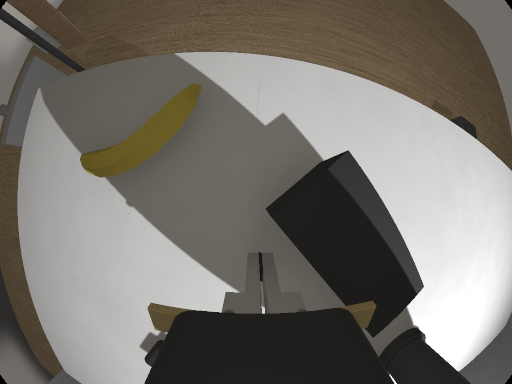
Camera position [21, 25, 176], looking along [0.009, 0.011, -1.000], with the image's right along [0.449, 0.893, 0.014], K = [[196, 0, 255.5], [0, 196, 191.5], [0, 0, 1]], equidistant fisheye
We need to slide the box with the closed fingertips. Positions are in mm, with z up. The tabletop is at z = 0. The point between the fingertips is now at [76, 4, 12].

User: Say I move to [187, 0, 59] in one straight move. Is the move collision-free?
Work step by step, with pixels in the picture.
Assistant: Path of the gripper's tip: [259, 258] to [312, 370]
Height above the table: 12 mm to 59 mm
Nothing is in the way.
Answer: Yes.

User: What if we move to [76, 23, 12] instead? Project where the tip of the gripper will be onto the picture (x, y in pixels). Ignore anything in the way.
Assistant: [279, 248]

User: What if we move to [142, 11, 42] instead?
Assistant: [303, 326]

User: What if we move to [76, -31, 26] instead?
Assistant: [222, 280]
